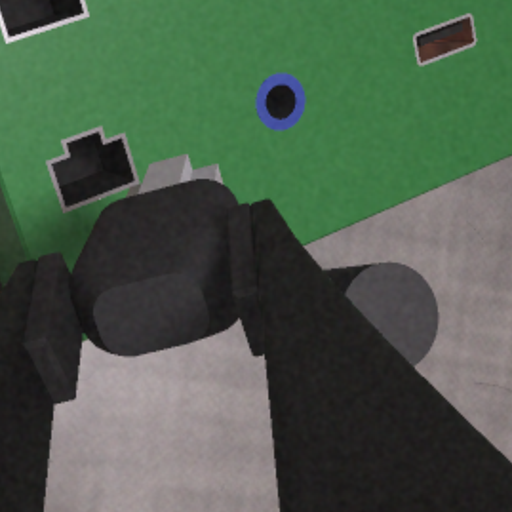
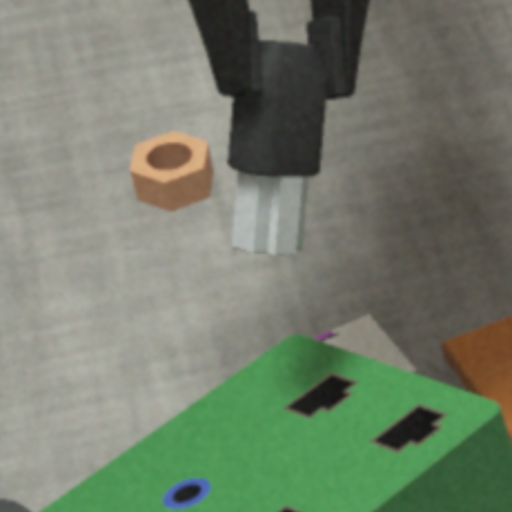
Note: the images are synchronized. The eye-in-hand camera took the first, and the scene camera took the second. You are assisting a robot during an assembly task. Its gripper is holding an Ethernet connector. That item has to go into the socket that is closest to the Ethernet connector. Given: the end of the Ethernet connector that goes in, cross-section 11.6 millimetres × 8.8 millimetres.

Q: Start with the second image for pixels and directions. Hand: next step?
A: Swing the Ethernet connector's tail end 25 deg to the left and 15 deg nearer to the camera, pivoting on its leading end. Move the Ethernet connector 0.001 m further from the camera. Then push it straight in.
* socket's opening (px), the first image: (93, 172)
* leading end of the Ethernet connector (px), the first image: (181, 198)
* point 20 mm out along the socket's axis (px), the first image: (141, 189)
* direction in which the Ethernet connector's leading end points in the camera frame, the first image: [0.05, -0.40, 0.92]
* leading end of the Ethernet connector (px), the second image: (267, 249)
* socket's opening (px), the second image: (320, 395)
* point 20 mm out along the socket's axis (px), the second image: (288, 312)
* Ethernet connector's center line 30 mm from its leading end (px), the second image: (280, 91)
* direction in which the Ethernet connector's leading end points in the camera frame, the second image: [-0.13, 0.96, 0.25]
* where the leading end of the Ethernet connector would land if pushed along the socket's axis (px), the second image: (323, 396)
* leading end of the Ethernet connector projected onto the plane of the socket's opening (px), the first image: (92, 168)
